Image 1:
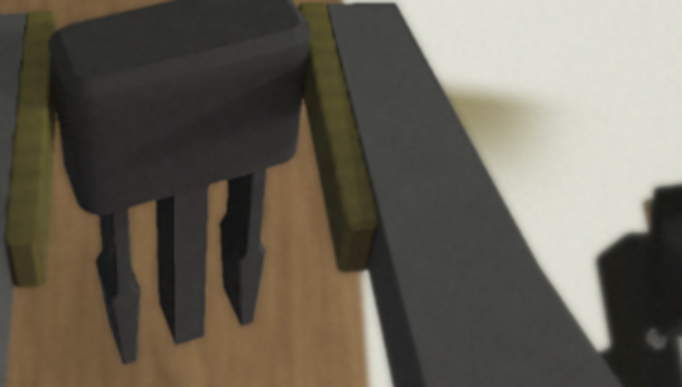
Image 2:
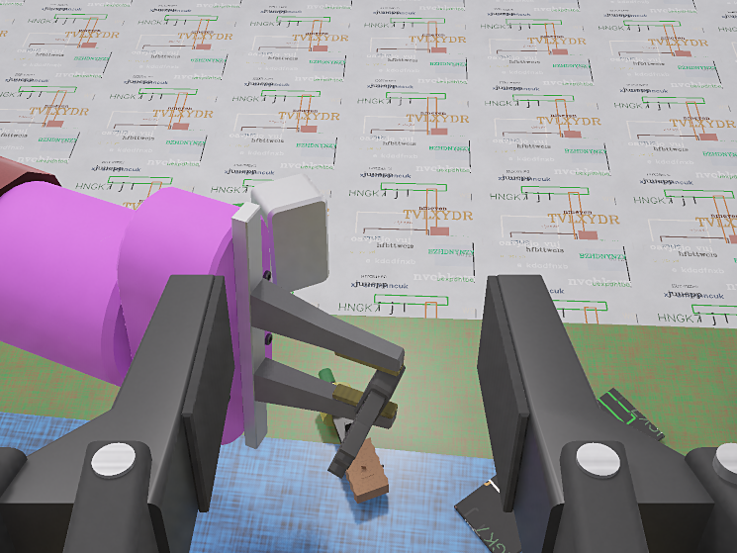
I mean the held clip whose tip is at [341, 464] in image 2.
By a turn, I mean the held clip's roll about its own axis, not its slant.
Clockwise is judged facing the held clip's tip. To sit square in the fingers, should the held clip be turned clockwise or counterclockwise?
counterclockwise

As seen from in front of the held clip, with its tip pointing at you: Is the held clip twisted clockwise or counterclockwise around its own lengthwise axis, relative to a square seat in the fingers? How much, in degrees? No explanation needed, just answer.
clockwise, 16.9°

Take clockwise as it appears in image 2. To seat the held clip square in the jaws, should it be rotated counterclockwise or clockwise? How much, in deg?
counterclockwise, 16.9°

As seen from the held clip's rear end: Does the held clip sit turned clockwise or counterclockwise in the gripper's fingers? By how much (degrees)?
counterclockwise, 16.9°
